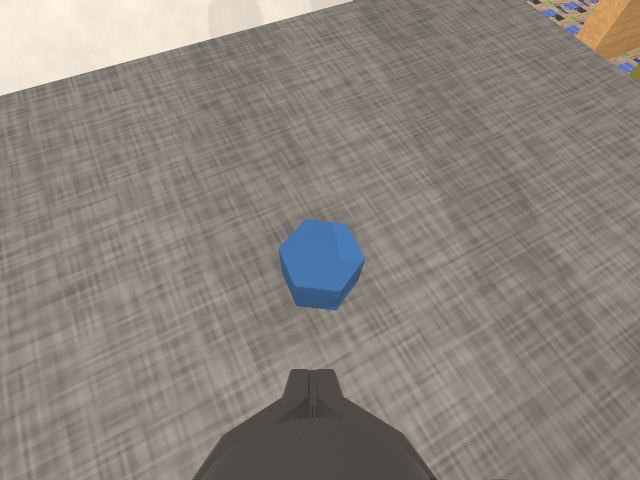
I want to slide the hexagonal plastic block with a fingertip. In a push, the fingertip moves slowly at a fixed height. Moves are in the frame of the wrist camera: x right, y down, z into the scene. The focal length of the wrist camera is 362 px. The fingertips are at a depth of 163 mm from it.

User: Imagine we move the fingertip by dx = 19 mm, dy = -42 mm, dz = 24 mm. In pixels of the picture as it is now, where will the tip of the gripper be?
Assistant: (349, 283)

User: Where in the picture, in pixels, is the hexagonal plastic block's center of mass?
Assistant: (320, 265)

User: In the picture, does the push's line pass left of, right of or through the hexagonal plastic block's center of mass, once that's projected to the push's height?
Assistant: Right of it

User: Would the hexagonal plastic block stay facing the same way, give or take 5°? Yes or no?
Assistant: No

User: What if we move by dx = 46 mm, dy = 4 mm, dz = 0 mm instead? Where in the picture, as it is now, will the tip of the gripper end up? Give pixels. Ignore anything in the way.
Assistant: (413, 392)

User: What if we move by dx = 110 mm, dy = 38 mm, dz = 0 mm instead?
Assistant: (556, 468)

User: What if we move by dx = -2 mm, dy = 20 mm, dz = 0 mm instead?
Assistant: (308, 428)

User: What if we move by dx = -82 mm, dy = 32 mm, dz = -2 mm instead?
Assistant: (128, 459)

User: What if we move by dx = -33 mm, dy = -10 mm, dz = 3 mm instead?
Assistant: (240, 359)
